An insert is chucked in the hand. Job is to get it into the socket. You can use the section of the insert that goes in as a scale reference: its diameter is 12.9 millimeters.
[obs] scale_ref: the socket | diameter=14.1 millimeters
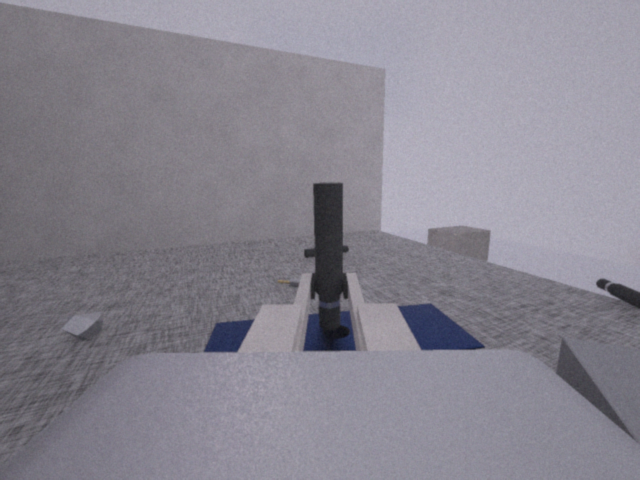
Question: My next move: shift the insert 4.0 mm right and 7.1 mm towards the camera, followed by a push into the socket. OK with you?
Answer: Not yet. Swing the insert's top 2° away from the camera, pivoting on its leading end. Then make that move, and guide it straight in.
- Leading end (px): (329, 324)
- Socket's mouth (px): (336, 331)
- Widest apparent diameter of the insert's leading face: 20 px
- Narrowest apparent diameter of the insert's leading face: 11 px
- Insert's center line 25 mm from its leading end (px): (329, 285)
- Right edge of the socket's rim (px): (348, 331)
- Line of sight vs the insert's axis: 59°
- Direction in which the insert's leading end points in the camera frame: [0.01, 0.97, 0.23]
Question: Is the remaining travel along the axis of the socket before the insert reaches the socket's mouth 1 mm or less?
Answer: Yes
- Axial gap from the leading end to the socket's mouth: 0.4 mm
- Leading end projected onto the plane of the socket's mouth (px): (329, 325)
